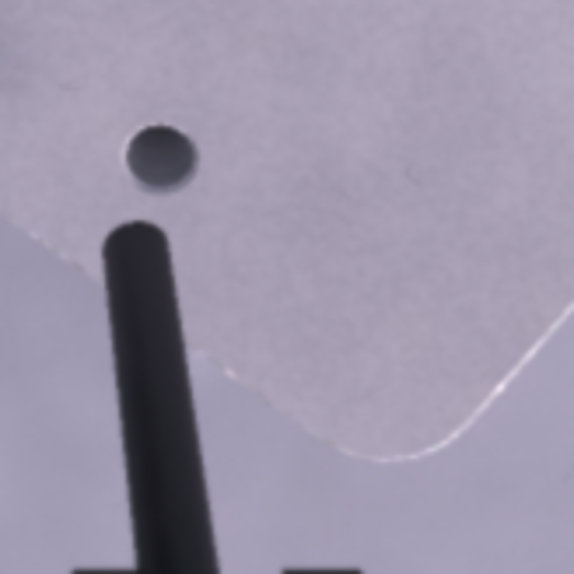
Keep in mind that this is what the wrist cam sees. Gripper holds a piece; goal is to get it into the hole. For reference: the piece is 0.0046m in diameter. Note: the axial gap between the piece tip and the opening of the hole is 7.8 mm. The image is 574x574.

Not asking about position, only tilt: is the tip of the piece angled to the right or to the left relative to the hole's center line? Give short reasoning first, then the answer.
Tip at (135, 244)
20 mm back along its center line: (163, 460)
If it were straight, that would be at (122, 416)
The difference has a component of 44.3 px to the right
At about 16.95 px/mm, that's 44.3 / 16.95 = 2.6 mm
Its back end leans asin(2.6 / 20) = 7° that way, so its tip points to the left
=> left

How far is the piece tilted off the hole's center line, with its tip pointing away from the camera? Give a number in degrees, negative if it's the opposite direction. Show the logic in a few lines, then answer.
Tip at (135, 244)
20 mm back along its center line: (163, 460)
If it were straight, that would be at (122, 416)
The difference has a component of 45.5 px further from the camera
At about 15.18 px/mm, that's 45.5 / 15.18 = 3.0 mm
Its back end leans asin(3.0 / 20) = 9° that way, so its tip points nearer to the camera
=> -9

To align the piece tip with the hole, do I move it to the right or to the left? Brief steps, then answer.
Tip at (135, 244), hole at (159, 158)
Gap along the axis ≈ 7.8 mm
Pushed straight in, it lands at (139, 189)
Its miss has a component of 18.6 px to the left
Scale that way ≈ 13.99 px/mm
Offset = 18.6 / 13.99 = 1.3 mm
=> right

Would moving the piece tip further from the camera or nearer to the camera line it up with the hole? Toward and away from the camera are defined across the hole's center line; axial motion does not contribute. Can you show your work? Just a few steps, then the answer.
Tip at (135, 244), hole at (159, 158)
Gap along the axis ≈ 7.8 mm
Pushed straight in, it lands at (139, 189)
Its miss has a component of 31.7 px further from the camera
Scale that way ≈ 12.89 px/mm
Offset = 31.7 / 12.89 = 2.5 mm
=> nearer

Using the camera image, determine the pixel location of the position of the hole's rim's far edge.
(157, 189)
